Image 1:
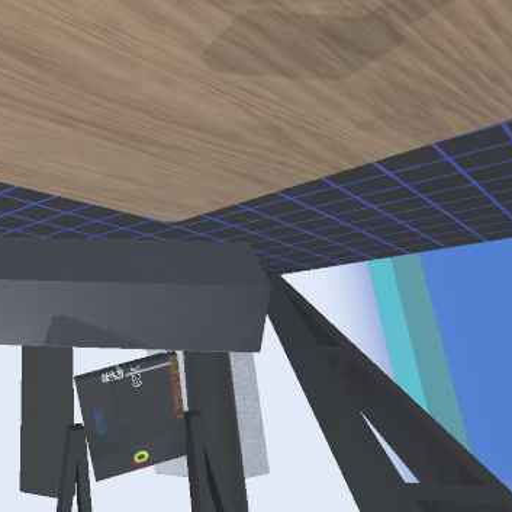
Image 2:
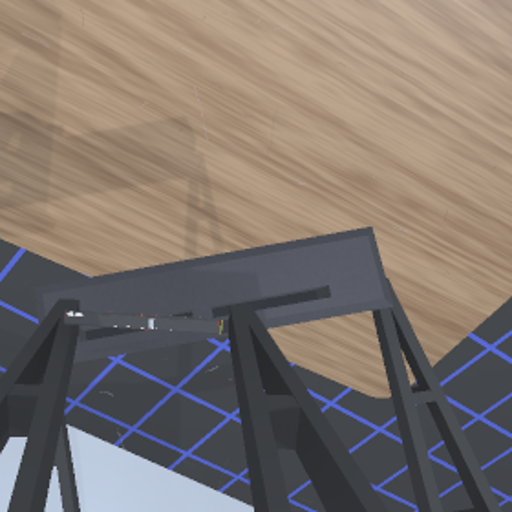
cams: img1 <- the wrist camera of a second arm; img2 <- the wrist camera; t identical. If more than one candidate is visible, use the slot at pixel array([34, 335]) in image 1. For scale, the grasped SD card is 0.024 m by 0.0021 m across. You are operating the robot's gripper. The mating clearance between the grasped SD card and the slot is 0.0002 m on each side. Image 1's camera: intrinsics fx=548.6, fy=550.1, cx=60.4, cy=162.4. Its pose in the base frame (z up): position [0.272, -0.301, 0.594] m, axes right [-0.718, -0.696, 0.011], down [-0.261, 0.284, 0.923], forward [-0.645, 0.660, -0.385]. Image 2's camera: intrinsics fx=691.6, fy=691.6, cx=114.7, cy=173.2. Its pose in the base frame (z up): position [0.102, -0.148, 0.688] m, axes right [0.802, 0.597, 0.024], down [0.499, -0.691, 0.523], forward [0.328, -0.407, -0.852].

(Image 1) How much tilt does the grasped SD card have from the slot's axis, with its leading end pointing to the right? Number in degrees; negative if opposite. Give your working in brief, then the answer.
Leading end at (125, 365)
30 mm back along its center line: (140, 459)
If it were straight, that would be at (120, 459)
The difference has a component of 19.7 px to the right
At about 4.05 px/mm, that's 19.7 / 4.05 = 4.9 mm
Its rear end leans asin(4.9 / 30) = 9° that way, so its leading end points to the left
Final answer: -9
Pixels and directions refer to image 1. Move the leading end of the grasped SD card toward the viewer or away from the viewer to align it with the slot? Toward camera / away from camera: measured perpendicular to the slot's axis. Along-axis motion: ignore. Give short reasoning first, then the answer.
Leading end at (125, 365), slot at (34, 335)
Gap along the axis ≈ 7.0 mm
Pushed straight in, it lands at (126, 340)
Its miss has a component of 2.9 px toward the viewer
Scale that way ≈ 3.06 px/mm
Offset = 2.9 / 3.06 = 0.9 mm
Final answer: Away
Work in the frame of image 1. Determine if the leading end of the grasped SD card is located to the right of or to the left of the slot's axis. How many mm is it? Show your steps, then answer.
Leading end at (125, 365), slot at (34, 335)
Gap along the axis ≈ 7.0 mm
Pushed straight in, it lands at (126, 340)
Its miss has a component of 92.2 px to the right
Scale that way ≈ 4.47 px/mm
Offset = 92.2 / 4.47 = 20.6 mm
Final answer: Right, 20.6 mm
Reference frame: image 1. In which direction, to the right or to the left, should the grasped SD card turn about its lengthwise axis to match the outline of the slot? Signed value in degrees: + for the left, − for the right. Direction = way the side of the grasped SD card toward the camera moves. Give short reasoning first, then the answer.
Across its leading end, its midline runs from (74, 379) to (175, 351)
Matched to the slot, that would run from (73, 369) to (178, 360)
So it's rolled about 14° to the right
Final answer: +14
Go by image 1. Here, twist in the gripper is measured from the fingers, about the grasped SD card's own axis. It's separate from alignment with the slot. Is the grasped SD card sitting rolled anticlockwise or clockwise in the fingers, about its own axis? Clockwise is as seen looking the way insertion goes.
Clockwise
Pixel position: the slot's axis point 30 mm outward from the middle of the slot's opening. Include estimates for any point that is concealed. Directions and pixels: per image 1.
(37, 433)
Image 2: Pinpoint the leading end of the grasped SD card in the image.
(172, 321)
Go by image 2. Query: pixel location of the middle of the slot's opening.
(271, 301)
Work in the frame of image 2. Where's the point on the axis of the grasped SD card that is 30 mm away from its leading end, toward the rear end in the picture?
(142, 322)
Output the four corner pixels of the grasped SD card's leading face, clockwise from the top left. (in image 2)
(113, 312), (234, 319), (234, 331), (112, 322)
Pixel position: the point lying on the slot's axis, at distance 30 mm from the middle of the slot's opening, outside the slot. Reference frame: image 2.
(297, 291)
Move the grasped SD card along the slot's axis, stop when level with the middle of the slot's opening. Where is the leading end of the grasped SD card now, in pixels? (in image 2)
(172, 322)
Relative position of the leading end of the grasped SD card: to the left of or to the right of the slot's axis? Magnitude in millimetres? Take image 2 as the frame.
Left, 20.2 mm
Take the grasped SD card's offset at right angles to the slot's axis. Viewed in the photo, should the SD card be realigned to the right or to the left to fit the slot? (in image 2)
Right
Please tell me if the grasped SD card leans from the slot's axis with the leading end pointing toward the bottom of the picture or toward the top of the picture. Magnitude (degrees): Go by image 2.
Up, 2 degrees
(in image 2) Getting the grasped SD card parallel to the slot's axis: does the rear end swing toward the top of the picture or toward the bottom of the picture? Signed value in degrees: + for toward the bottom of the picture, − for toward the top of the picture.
-2
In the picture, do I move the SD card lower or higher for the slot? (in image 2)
Move it higher in the picture.
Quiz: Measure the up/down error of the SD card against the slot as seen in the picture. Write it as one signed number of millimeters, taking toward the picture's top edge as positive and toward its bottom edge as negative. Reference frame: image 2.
-4.1 mm
